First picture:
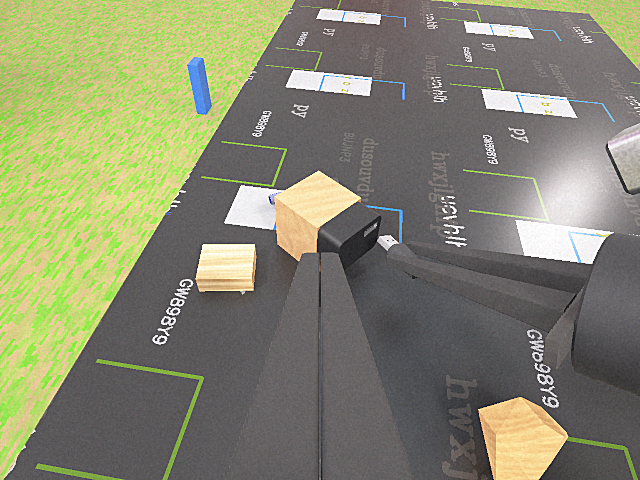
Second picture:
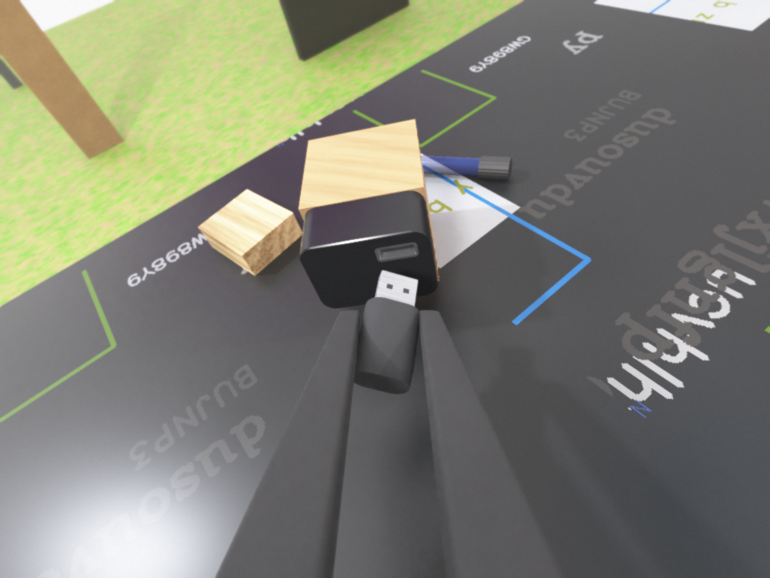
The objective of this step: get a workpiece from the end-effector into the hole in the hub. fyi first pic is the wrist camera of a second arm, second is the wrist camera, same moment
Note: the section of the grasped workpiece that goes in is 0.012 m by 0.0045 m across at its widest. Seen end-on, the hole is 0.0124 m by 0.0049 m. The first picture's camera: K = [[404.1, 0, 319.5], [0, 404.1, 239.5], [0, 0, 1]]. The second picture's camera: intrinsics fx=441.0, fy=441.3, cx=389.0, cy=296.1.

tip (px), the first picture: (383, 238)
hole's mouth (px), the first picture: (370, 229)
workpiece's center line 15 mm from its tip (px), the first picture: (398, 251)
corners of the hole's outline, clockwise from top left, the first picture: (365, 231), (376, 222), (375, 227), (364, 235)
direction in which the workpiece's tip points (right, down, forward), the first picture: [-0.57, -0.62, 0.55]
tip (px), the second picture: (398, 278)
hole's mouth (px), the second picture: (396, 252)
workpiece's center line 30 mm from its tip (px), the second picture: (384, 361)
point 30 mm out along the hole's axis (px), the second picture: (401, 325)
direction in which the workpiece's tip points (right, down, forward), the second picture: [0.15, -0.79, 0.59]
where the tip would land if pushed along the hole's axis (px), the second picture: (396, 252)
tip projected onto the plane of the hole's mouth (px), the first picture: (370, 229)

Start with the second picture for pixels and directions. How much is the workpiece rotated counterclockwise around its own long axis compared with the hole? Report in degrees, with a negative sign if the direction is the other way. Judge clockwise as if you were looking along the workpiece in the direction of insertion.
-25

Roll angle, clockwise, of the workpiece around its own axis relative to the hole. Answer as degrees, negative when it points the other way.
25

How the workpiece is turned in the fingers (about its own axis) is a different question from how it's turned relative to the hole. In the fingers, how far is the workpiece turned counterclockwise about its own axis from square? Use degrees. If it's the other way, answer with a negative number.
-14

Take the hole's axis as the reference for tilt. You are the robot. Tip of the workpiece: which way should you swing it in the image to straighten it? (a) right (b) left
b

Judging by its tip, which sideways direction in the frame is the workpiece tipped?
Right

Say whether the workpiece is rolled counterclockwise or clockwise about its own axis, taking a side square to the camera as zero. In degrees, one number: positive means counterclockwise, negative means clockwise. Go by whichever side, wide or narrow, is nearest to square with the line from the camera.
-9

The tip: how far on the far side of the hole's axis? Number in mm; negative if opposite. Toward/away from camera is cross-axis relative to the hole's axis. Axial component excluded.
0.1

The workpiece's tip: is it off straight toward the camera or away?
Toward, by 2°.

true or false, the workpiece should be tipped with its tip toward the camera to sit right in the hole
false
